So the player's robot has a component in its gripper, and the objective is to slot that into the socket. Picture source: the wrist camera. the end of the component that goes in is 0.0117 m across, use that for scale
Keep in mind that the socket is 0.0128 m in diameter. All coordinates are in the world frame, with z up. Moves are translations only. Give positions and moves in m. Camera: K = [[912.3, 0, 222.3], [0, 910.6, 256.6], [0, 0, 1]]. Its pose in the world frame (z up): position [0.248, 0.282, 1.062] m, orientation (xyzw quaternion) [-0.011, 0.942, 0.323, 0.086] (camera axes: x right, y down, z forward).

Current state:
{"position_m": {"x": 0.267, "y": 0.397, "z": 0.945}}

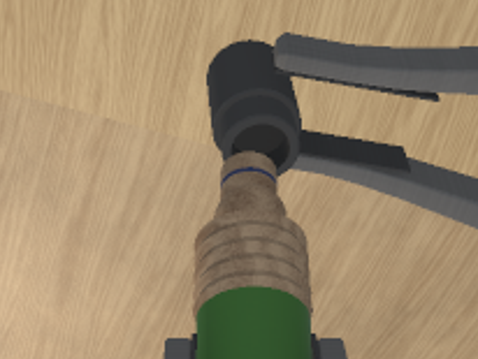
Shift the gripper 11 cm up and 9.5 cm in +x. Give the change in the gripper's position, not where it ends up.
{"x": 0.095, "y": 0.000, "z": 0.110}

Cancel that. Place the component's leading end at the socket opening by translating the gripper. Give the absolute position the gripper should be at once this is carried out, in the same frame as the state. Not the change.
{"x": 0.266, "y": 0.399, "z": 0.932}
